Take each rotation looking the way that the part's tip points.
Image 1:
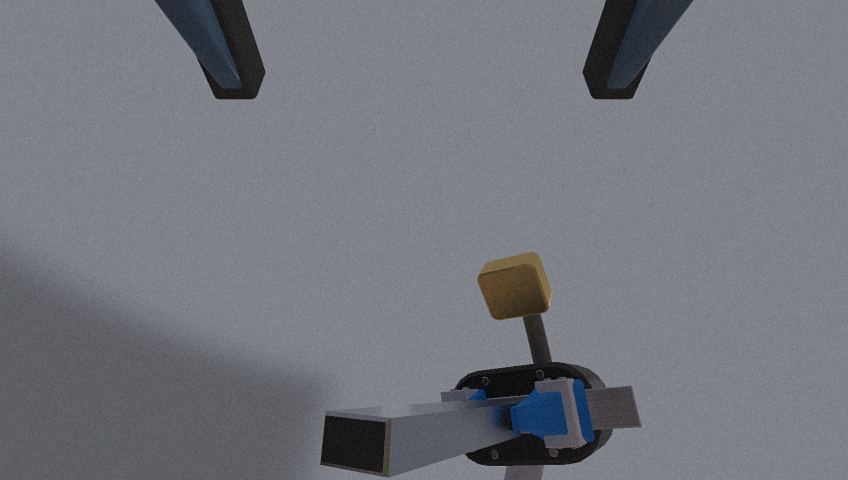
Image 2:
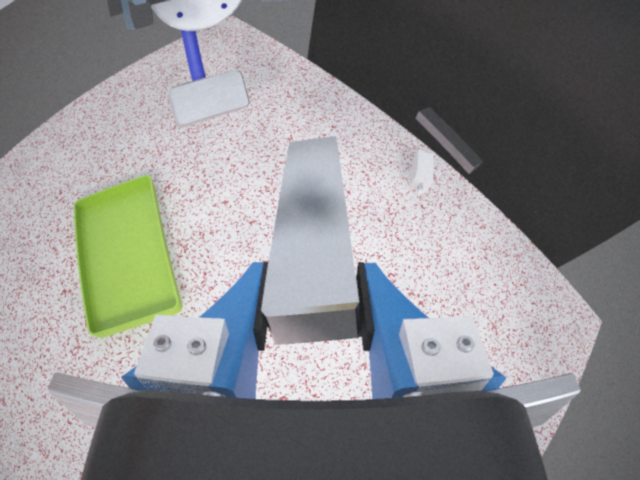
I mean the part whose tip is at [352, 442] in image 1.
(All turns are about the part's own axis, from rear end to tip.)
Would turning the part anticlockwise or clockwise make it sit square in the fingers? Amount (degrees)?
clockwise, 8°

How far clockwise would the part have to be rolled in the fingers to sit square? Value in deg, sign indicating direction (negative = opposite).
8

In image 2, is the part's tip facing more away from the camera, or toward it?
away
